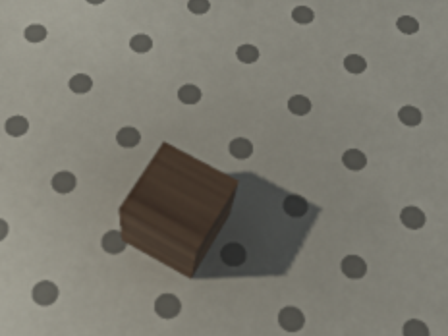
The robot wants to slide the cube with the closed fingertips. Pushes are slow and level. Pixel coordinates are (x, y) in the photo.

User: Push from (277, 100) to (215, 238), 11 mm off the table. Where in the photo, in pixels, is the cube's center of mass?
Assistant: (177, 211)

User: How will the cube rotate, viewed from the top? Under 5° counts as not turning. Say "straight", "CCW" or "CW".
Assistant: CW
